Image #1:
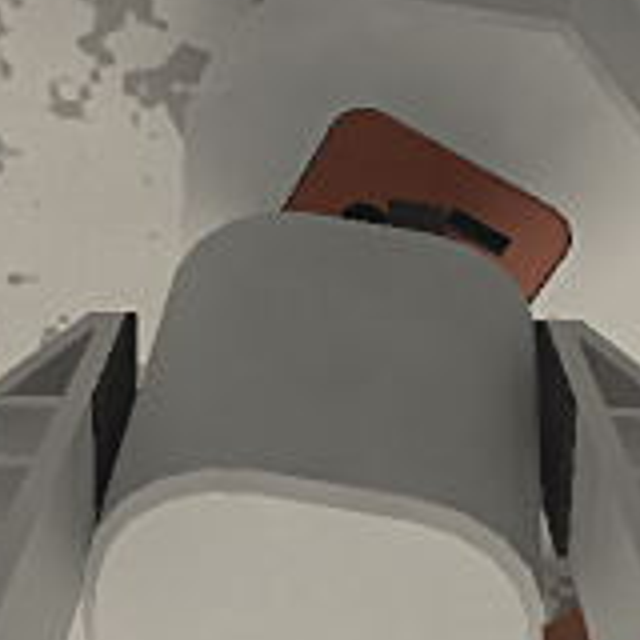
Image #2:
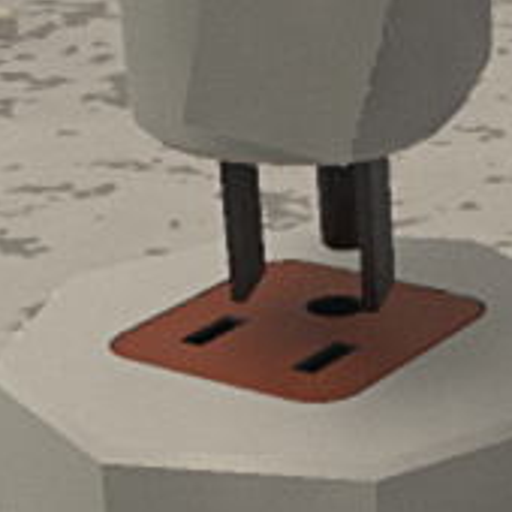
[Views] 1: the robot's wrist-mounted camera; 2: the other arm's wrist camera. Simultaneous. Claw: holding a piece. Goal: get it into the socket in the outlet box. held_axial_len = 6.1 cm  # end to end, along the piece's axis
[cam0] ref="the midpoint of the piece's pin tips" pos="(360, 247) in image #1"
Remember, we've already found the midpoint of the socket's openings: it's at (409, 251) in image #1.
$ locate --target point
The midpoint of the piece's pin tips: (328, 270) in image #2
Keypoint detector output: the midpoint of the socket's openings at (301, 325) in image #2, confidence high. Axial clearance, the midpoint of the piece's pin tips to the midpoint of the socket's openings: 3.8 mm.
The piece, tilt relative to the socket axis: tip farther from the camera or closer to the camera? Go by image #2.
Farther
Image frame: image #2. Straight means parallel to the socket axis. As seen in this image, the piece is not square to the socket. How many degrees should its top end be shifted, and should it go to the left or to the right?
2 degrees, to the right
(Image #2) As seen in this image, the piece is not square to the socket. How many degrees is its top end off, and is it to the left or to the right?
2 degrees, to the left
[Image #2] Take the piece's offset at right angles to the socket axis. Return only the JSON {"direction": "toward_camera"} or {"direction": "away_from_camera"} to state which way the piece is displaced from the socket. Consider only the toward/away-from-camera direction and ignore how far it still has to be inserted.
{"direction": "away_from_camera"}
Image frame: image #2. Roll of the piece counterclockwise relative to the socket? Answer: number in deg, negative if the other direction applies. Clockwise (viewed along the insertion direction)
19
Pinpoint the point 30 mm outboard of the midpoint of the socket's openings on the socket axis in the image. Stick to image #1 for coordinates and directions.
(362, 404)
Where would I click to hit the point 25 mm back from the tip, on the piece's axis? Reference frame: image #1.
(342, 379)
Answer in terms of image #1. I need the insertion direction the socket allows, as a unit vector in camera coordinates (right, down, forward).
[0.21, -0.53, 0.82]
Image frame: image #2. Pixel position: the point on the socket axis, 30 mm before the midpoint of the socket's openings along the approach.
(289, 14)
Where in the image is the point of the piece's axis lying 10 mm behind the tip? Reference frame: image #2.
(322, 174)
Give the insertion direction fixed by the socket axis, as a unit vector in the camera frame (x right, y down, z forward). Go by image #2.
[0.02, 0.93, 0.38]
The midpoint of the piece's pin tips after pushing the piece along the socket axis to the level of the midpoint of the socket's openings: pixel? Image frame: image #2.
(330, 307)
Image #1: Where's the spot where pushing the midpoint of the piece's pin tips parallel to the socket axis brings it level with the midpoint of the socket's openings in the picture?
(366, 231)
